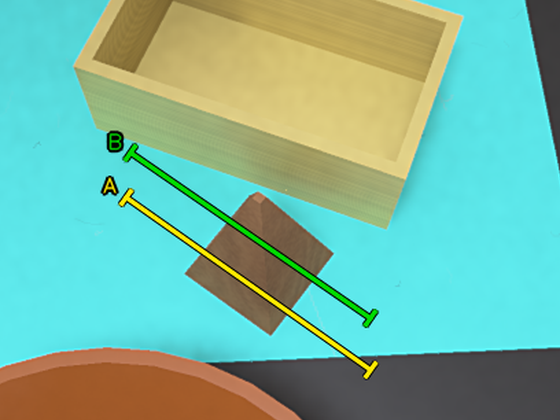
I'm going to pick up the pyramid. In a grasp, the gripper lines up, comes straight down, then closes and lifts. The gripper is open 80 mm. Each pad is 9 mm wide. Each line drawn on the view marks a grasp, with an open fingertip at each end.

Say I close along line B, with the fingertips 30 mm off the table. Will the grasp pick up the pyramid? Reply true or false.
true
